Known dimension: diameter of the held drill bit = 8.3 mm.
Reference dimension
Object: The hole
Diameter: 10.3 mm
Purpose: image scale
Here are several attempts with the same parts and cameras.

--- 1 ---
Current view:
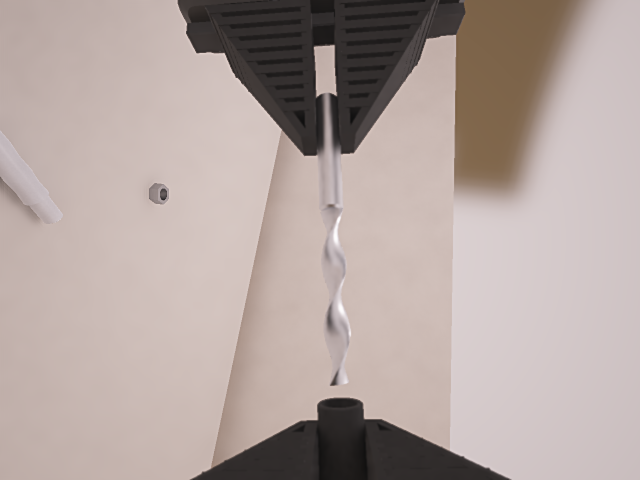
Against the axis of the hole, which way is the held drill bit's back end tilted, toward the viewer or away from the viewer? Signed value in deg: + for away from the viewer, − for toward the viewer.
0.0

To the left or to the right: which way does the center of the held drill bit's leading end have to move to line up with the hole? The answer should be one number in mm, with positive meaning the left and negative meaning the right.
0.0

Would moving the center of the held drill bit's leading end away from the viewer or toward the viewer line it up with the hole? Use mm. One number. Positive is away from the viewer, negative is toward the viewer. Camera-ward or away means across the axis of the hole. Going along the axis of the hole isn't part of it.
0.0

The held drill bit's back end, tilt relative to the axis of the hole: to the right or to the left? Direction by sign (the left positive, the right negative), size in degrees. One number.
0.0

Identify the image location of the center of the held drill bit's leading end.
(339, 383)

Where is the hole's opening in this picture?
(340, 402)

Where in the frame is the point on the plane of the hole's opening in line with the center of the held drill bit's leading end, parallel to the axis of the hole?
(340, 402)

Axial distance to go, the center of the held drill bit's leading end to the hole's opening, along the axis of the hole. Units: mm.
5.2 mm

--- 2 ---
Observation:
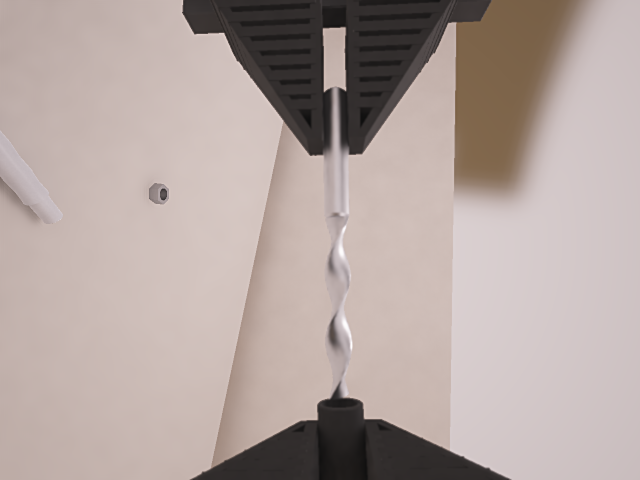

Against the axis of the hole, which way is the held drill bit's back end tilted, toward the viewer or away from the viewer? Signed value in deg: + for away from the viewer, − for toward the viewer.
-5.5

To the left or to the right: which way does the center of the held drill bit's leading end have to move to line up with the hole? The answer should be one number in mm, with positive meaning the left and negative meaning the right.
-0.2

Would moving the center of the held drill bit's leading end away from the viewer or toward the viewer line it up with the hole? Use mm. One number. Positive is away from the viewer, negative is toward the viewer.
-1.6

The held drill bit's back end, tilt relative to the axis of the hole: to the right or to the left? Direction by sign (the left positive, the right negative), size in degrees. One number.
-1.9

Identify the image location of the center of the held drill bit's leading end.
(339, 395)

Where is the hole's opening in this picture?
(340, 402)

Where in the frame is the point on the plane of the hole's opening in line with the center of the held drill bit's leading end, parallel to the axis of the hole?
(339, 401)

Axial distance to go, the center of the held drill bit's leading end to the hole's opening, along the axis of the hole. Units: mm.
1.6 mm

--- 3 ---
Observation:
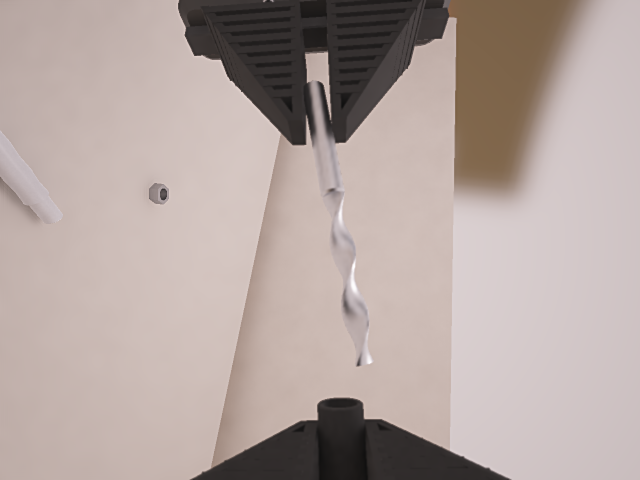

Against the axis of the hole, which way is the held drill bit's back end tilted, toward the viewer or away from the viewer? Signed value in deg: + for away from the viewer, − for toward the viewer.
+0.1

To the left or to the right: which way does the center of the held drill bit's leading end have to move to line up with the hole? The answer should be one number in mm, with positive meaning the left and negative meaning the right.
+7.7

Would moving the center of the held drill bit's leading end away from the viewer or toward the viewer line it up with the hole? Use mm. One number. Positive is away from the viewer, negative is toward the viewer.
+1.2

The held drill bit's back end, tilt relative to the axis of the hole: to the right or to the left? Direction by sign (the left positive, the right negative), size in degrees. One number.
+7.4

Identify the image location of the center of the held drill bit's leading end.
(364, 363)

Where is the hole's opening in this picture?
(340, 402)

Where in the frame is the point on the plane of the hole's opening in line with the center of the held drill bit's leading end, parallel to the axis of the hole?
(367, 403)

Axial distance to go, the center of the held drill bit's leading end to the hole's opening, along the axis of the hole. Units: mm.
10.7 mm

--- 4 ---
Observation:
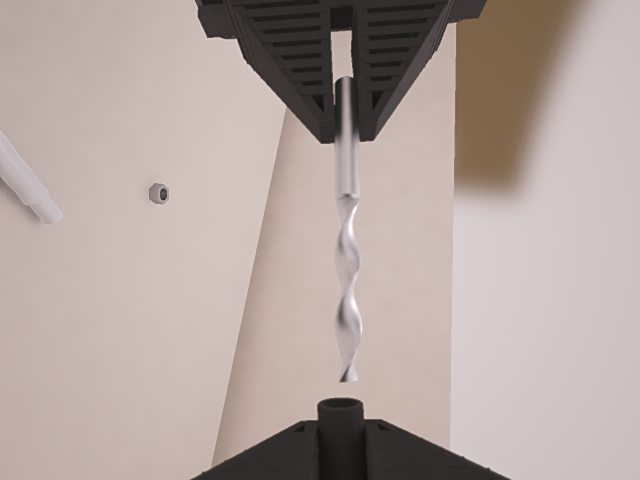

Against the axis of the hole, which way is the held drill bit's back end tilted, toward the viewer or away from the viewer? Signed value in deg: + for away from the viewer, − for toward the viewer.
-1.0

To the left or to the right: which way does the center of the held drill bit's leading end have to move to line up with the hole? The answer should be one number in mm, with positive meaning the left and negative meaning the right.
+2.7

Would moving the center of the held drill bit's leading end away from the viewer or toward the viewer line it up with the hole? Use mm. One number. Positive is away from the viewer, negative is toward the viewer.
+3.8

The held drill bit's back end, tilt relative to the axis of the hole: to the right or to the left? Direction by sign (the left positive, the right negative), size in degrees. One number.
-2.6

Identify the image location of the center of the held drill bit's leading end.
(348, 380)

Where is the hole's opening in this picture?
(340, 402)

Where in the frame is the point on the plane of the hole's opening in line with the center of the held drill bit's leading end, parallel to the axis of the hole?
(349, 406)

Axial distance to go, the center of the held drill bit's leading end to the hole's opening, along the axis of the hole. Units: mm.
6.7 mm

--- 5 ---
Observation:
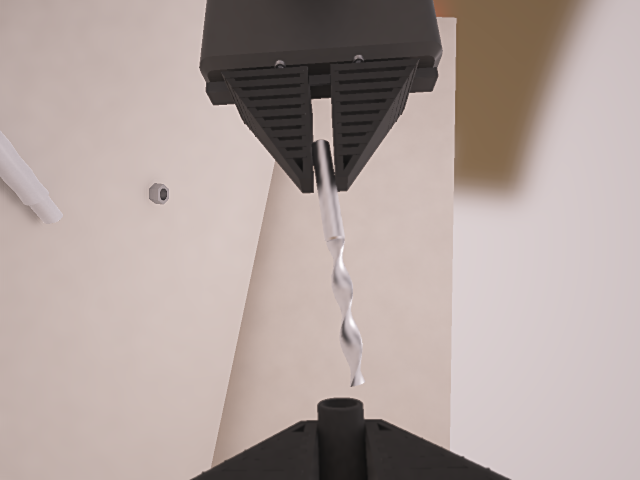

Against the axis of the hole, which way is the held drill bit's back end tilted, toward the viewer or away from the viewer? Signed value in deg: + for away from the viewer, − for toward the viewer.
-1.0

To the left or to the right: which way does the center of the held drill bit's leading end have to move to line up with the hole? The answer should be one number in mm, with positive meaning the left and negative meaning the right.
+5.9

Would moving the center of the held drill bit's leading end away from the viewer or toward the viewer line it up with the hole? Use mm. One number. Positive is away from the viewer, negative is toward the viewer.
-23.3

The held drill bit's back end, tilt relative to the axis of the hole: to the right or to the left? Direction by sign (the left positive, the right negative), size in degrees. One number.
+6.0

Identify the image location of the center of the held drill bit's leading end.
(357, 383)

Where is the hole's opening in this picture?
(340, 402)

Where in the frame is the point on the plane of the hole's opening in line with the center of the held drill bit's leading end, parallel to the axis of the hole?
(357, 385)

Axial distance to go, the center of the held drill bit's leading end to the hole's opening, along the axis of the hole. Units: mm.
0.5 mm

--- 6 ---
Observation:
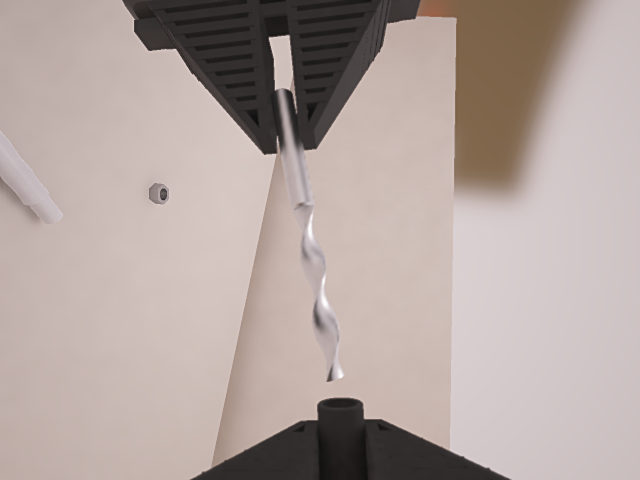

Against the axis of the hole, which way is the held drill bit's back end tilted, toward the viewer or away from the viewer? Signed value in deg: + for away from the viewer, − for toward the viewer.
-2.8

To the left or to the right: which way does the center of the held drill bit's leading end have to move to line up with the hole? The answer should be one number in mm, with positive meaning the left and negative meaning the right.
-1.0

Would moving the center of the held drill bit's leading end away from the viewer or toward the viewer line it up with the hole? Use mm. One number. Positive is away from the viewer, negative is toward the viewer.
-1.2

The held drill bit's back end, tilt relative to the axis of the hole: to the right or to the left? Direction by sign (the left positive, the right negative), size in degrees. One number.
+9.0

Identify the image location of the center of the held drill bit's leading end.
(335, 377)

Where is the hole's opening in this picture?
(340, 402)

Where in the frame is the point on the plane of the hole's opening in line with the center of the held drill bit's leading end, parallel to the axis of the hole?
(336, 401)

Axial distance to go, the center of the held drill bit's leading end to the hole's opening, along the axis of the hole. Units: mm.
6.6 mm

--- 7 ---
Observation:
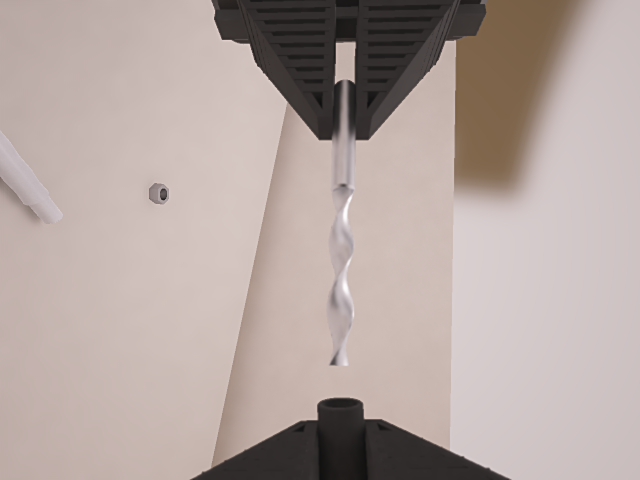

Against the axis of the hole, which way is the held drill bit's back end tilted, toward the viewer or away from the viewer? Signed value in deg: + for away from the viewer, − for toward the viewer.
+3.9

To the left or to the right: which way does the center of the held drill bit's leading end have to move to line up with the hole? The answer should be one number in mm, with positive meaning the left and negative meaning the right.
+0.2

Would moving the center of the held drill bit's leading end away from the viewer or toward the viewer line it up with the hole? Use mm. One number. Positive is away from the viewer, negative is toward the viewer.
+6.0

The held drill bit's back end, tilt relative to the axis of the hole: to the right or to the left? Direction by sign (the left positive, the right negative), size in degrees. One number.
-4.1

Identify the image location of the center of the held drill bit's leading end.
(338, 365)

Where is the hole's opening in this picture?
(340, 402)

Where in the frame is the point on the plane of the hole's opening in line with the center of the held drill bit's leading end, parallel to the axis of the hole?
(340, 408)

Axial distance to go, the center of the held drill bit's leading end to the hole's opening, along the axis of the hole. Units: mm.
11.1 mm

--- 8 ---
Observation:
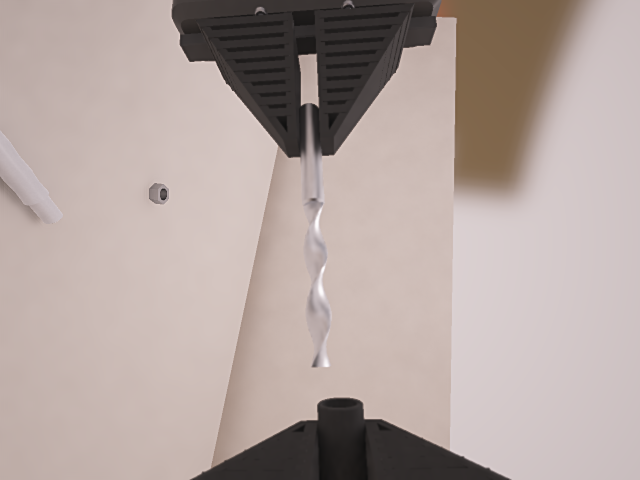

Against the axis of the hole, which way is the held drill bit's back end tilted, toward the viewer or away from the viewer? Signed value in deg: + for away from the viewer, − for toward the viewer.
+6.4

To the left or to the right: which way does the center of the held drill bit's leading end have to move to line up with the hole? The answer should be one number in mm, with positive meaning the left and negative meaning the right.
-5.2

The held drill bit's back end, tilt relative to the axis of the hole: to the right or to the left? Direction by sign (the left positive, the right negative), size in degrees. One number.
+1.1

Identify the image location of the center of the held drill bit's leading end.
(321, 366)

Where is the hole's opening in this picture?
(340, 402)

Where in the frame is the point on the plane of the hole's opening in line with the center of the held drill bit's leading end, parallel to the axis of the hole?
(322, 403)

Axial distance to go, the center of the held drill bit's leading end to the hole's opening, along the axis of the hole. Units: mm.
9.9 mm
